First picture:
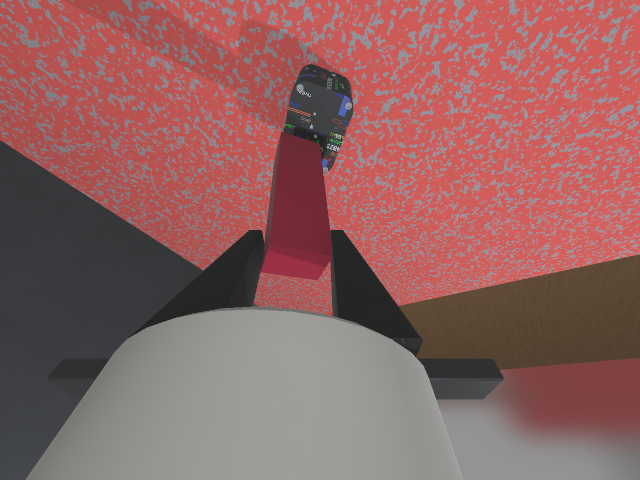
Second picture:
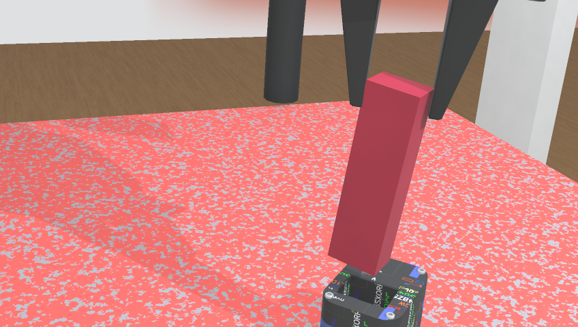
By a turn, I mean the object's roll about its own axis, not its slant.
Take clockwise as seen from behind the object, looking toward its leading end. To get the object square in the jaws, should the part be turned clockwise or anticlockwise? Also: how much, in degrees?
20 deg anticlockwise
